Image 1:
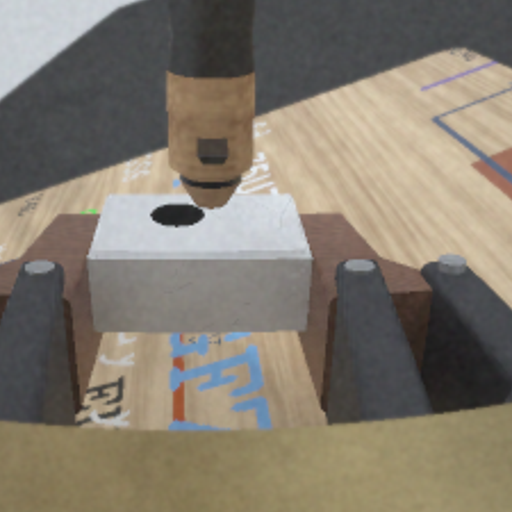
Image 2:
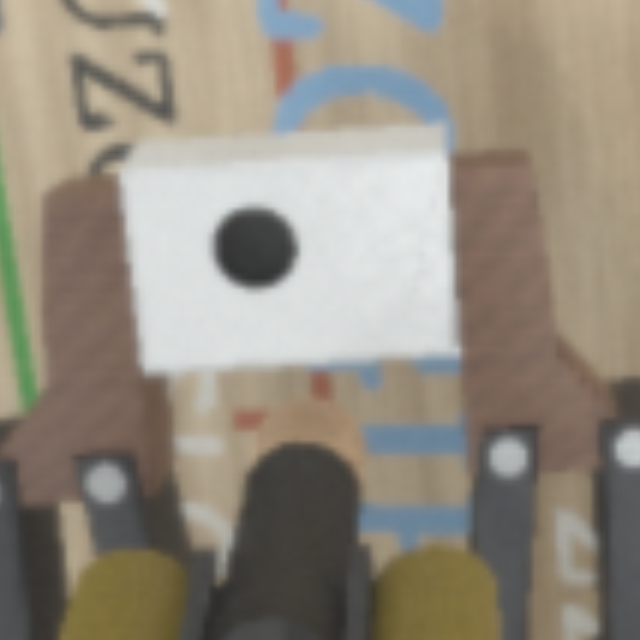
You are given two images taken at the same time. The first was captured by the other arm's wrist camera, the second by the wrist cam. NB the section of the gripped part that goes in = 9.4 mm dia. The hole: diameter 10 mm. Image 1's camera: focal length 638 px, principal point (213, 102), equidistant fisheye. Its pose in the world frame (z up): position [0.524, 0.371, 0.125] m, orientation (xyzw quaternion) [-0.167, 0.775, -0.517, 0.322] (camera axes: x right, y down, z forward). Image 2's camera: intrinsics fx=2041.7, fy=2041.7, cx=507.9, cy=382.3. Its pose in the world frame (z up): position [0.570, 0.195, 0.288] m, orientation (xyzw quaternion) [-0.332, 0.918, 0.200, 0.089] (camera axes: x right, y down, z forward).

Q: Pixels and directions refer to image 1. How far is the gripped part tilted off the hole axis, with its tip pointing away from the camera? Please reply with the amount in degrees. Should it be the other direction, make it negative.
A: -0.8

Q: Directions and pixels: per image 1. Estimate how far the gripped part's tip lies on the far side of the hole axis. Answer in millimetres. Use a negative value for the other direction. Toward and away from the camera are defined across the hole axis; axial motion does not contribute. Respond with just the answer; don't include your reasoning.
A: -19.0

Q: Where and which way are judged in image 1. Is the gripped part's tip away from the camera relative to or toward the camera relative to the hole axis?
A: Toward

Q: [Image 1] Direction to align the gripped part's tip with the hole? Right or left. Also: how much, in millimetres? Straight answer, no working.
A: 5.5 mm left

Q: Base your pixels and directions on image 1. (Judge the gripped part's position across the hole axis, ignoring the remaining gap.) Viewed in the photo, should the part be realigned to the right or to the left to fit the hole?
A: Left
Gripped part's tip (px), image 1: (210, 202)
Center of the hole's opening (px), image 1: (177, 214)
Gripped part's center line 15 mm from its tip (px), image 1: (211, 106)
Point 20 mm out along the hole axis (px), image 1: (175, 111)
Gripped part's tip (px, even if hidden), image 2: (313, 432)
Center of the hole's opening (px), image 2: (255, 248)
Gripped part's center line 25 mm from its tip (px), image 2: (300, 513)
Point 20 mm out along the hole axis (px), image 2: (239, 296)
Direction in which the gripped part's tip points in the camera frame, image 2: [-0.04, -0.31, 0.95]
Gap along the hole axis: 11.5 mm
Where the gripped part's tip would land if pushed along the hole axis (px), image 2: (318, 399)
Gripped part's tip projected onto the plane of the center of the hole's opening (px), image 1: (210, 266)

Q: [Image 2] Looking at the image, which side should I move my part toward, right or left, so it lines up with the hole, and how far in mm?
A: Left, 11.1 mm

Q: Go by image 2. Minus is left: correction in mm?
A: -11.1 mm
